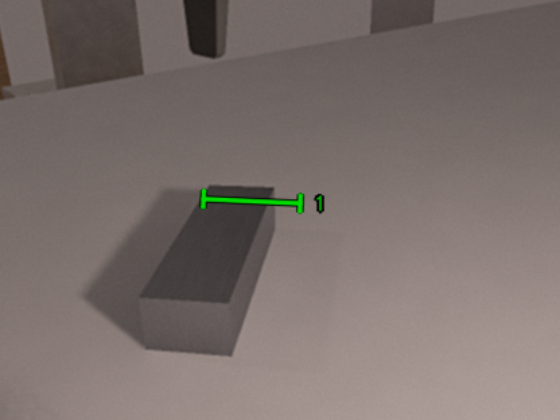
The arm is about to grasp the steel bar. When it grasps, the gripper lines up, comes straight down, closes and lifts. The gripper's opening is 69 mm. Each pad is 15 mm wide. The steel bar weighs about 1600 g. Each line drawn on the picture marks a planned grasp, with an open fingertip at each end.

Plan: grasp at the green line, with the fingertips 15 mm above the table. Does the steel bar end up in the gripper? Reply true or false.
false
